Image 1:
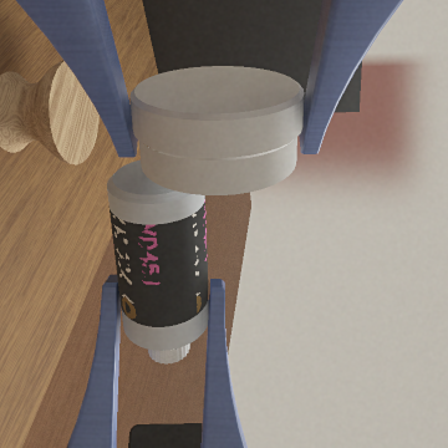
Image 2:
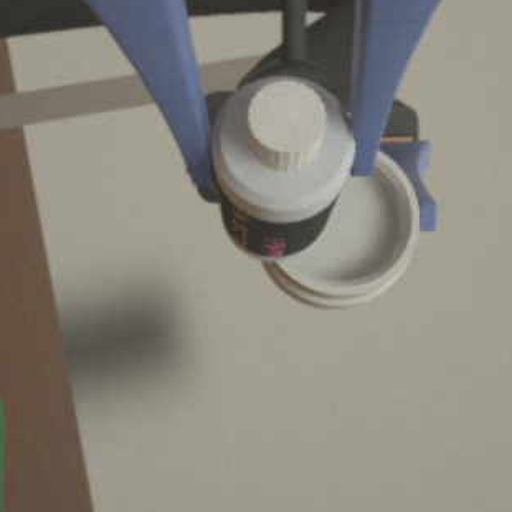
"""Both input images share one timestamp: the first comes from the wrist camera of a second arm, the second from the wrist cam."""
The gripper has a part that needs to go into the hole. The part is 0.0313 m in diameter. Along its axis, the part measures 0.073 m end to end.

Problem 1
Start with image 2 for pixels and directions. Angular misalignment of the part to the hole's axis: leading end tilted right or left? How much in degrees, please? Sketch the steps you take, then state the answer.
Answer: Leading end at [274, 211]
50 mm back along its center line: [282, 154]
If it were straight, that would be at [282, 154]
The difference has a component of 0.0 px left
At about 4.36 px/mm, that's 0.0 / 4.36 = 0.0 mm
Its tail end leans asin(0.0 / 50) = 0° that way
=> 0 deg
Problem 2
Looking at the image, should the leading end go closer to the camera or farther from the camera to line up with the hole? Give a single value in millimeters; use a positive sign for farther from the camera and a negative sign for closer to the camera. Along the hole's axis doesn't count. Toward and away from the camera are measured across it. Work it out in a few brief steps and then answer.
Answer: Image 2: leading end at [274, 211], hole at [340, 214]
Image 1: leading end at [155, 174], hole at [218, 158]
Let g be the gap along the axis, d the offset away from image 2's camera, and s the offset to the right in image 2
s ≈ -19.4 mm
In image 2 it looks -8.0 mm out along the axis: 0.28 g + 0.95 d + 0.15 s = -8.0
In image 1 it looks 4.6 mm out along the axis: 0.91 g + 0.39 d - 0.14 s = 4.6
Solving: g = 5.0 mm, d = -6.8 mm
=> 6.8
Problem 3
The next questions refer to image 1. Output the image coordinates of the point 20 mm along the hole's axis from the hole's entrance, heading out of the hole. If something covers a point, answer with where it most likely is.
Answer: [220, 213]
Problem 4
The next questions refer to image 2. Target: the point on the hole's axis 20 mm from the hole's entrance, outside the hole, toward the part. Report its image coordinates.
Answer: [349, 195]
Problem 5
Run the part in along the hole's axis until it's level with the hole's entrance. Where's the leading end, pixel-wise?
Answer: [273, 215]
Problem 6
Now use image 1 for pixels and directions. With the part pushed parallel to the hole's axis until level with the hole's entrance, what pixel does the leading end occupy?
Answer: [154, 160]
